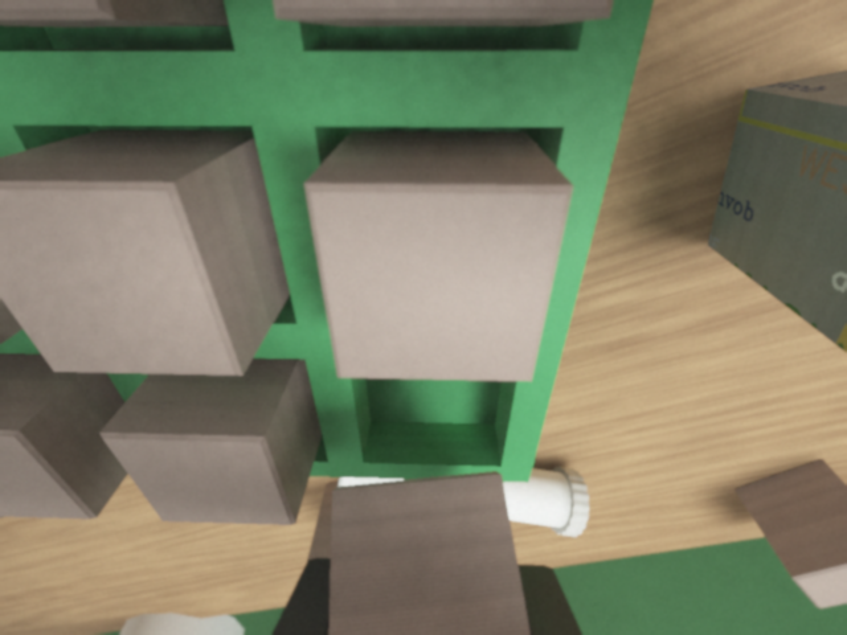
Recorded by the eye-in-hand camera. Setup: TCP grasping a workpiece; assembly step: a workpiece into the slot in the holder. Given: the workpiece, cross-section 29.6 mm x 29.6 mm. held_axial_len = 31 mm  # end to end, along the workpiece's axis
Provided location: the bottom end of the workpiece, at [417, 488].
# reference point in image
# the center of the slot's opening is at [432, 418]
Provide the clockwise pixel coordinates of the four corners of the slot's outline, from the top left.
[348, 359], [520, 363], [501, 466], [363, 463]

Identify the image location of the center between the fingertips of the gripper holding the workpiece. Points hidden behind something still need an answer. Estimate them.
[429, 570]

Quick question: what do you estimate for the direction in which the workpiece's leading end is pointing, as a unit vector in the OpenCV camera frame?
[-0.09, -0.86, 0.50]

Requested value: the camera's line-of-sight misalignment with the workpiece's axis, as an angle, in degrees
84°

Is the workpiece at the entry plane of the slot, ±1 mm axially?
no

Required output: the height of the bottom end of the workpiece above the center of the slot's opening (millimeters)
14.4 mm

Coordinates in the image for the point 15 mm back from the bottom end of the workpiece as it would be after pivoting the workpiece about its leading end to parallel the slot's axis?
[414, 567]

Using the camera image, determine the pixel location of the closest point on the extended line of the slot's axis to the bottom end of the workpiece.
[432, 475]

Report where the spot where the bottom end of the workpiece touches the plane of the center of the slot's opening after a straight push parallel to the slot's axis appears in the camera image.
[420, 431]

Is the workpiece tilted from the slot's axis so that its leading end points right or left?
left

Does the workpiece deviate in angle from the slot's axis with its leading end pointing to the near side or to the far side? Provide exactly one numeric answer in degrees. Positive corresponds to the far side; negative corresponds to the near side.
-25

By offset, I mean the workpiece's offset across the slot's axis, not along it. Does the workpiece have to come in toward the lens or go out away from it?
in

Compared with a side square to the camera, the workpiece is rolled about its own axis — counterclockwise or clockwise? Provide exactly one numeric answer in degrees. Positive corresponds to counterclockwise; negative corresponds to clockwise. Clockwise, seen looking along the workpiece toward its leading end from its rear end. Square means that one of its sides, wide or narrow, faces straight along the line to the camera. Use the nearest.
-1
